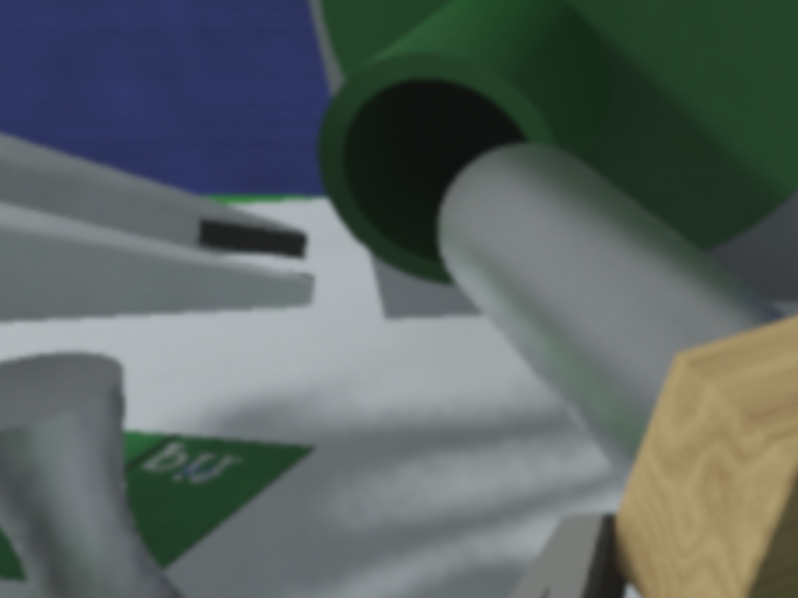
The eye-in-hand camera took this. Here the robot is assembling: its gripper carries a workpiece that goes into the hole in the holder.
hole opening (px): (442, 174)
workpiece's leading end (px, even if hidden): (524, 226)
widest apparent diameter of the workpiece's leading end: 151 px
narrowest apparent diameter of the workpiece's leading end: 143 px
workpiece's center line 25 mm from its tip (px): (574, 273)
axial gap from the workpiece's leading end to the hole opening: 15.4 mm
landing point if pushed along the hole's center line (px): (538, 200)
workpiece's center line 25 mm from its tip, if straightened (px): (497, 277)

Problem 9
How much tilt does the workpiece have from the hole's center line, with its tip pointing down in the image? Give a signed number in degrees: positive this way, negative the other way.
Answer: -2.0

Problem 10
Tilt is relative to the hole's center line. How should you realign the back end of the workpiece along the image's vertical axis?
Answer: Tilt it up

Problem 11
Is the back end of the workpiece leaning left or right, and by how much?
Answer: Right, 27.5°

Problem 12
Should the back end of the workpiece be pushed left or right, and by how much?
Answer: Left, 27.5°

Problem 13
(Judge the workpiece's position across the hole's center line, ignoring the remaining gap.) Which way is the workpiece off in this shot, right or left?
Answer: It's off to the right.

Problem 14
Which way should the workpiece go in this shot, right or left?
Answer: It should go left.

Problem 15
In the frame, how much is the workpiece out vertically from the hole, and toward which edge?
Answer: 5.5 mm, toward the bottom edge

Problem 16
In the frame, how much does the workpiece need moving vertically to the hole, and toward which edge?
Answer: 5.5 mm, toward the top edge
